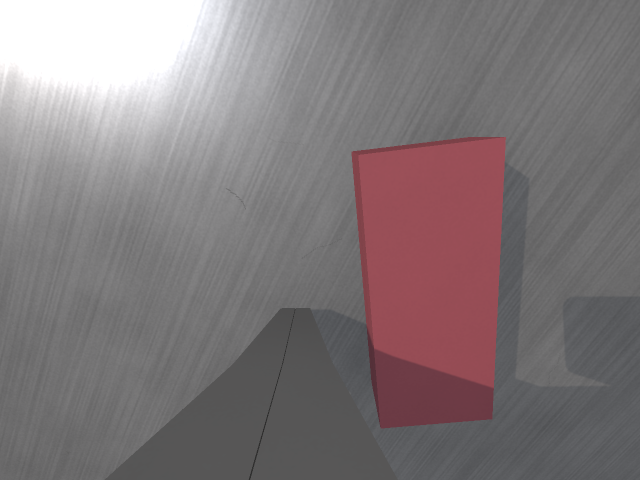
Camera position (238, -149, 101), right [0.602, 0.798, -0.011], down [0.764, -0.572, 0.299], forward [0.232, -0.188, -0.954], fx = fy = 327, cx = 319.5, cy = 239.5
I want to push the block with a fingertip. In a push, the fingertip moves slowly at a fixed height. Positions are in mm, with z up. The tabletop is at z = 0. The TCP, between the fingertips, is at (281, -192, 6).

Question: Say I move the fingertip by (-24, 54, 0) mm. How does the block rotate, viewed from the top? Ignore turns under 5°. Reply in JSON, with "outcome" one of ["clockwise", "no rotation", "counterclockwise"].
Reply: {"outcome": "clockwise"}

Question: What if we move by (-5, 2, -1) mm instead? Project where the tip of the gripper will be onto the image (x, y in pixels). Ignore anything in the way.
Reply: (293, 313)

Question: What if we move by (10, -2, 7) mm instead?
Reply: (309, 363)
